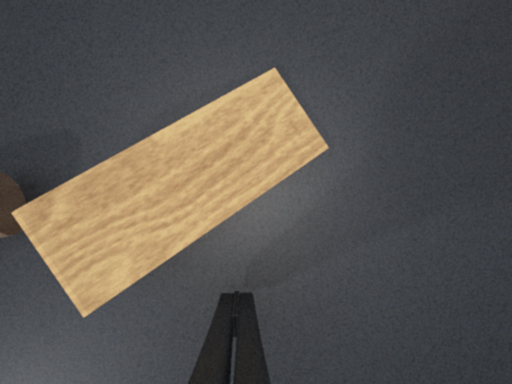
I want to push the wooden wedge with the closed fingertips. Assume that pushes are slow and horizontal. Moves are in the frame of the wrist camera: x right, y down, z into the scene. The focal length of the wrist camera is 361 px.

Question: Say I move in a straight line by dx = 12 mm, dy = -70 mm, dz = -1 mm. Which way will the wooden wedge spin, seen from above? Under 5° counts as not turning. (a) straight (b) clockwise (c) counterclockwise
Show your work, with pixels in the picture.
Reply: The push goes from (237, 301) to (264, 146).
In the picture, it goes mostly up.
The center of mass is at (163, 198).
The push's line passes right of the center of mass.
Pushing up, right of the center of mass, turns it counterclockwise.
Answer: c
